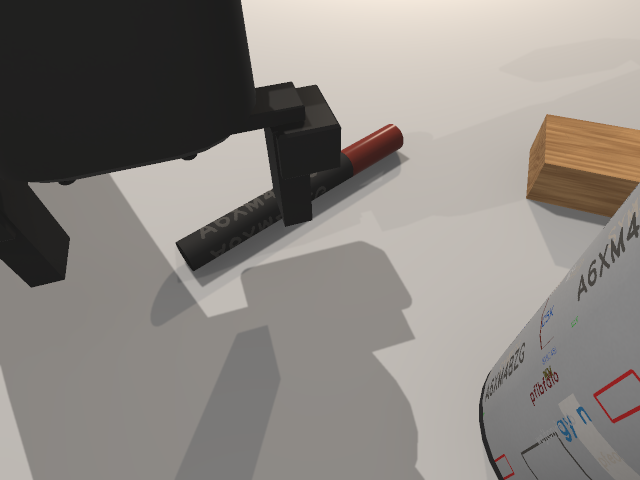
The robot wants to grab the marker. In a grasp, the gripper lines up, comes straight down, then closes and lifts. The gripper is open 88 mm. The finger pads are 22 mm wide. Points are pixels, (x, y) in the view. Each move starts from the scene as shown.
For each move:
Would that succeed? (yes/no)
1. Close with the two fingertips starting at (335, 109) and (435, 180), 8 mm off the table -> yes
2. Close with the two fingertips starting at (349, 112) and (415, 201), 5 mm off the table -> yes
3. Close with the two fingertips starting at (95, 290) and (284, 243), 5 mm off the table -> no
